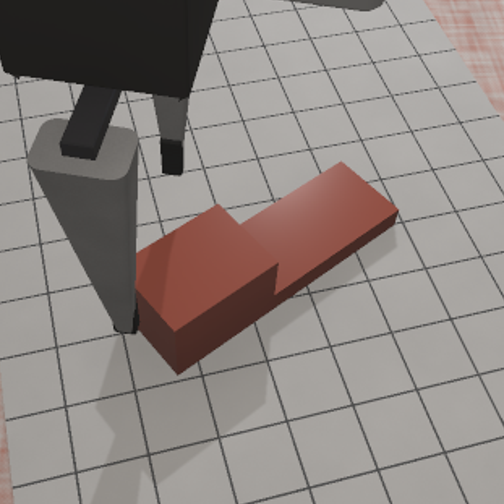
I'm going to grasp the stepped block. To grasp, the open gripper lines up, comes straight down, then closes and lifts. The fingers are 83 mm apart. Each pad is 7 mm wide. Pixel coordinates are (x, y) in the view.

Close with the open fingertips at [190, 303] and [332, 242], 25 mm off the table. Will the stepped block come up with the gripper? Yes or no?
No
